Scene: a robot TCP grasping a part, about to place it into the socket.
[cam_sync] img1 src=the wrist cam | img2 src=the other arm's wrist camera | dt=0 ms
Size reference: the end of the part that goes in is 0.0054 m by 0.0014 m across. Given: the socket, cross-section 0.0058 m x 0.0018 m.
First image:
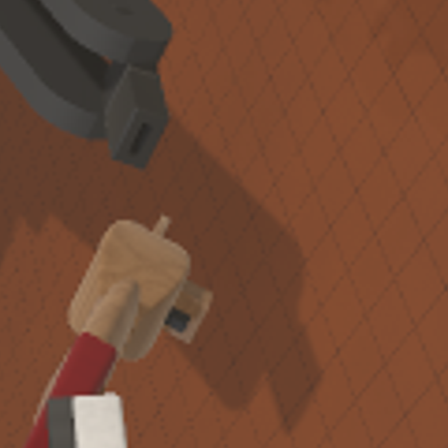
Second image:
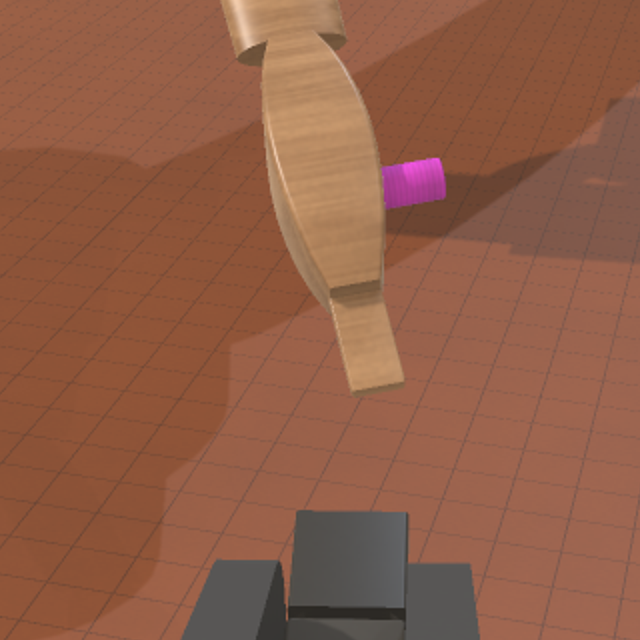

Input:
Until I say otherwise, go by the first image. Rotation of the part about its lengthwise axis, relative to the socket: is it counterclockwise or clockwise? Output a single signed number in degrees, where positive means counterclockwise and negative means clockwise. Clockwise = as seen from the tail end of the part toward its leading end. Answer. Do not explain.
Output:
-1
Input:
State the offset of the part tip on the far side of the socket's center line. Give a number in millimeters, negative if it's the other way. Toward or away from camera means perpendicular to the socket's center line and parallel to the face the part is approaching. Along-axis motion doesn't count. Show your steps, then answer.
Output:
The first image: leading end at (158, 233), socket at (140, 140)
The second image: leading end at (378, 389), socket at (352, 532)
Let g be the gap along the axis, d the offset away from the first image's camera, and s the offset to the right in the first image
s ≈ 0.0 mm
In the first image it looks 13.0 mm out along the axis: 0.52 g + 0.85 d = 13.0
In the second image it looks 14.0 mm out along the axis: 0.69 g - 0.37 d - 0.63 s = 14.0
Solving: g = 21.5 mm, d = 2.2 mm
Final answer: 2.2
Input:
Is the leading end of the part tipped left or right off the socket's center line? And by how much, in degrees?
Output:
Right, 9°
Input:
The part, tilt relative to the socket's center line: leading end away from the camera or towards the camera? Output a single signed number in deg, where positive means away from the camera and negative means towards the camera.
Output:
23
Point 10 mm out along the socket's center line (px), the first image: (147, 176)
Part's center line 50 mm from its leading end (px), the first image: (101, 342)
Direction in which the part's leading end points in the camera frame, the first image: [0.20, -0.03, 0.98]
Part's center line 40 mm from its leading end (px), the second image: (299, 77)
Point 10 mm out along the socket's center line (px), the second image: (356, 457)
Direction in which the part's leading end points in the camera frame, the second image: [0.20, 0.88, -0.44]
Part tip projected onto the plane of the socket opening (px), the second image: (372, 542)
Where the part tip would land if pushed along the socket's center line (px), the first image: (142, 151)
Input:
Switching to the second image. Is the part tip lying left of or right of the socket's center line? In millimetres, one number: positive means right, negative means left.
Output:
1.8
